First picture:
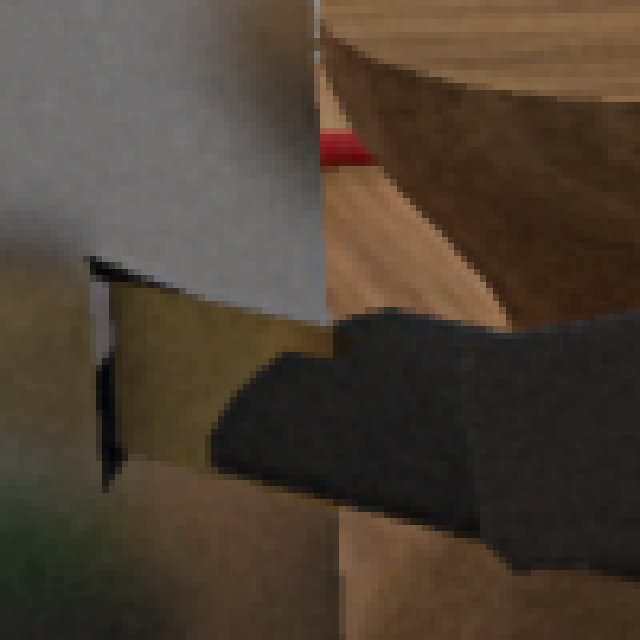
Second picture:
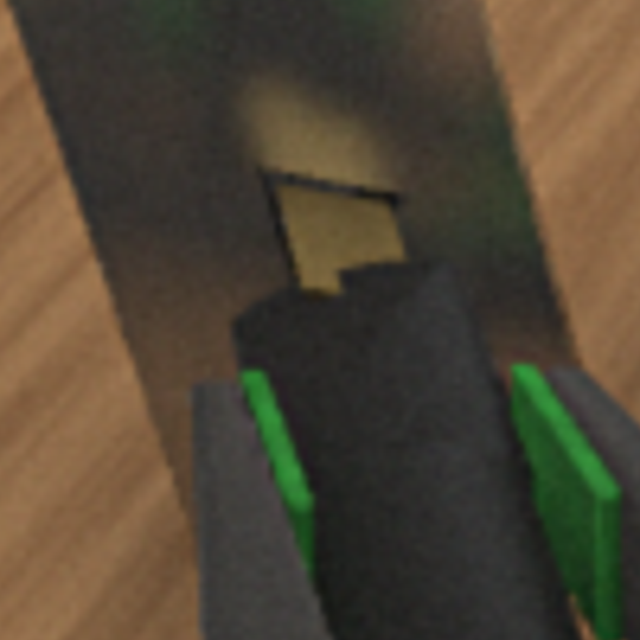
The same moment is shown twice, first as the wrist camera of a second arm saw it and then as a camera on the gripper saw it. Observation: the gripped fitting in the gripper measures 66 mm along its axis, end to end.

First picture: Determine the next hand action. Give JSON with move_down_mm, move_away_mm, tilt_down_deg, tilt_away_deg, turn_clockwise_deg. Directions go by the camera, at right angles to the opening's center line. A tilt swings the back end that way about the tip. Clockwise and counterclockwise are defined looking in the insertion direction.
{"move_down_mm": 0.3, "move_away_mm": 0.1, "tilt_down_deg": -1, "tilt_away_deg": 0, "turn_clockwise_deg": 0}
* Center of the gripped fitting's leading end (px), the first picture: [144, 348]
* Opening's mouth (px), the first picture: [141, 352]
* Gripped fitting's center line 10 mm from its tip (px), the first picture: [296, 384]
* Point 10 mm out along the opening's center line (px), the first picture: [293, 387]
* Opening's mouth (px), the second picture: [322, 220]
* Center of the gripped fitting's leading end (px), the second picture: [321, 218]
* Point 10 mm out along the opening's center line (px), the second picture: [342, 291]
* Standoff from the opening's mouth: 0.2 mm
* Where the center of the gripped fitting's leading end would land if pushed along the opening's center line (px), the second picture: [321, 217]
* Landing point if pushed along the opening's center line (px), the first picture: [141, 347]
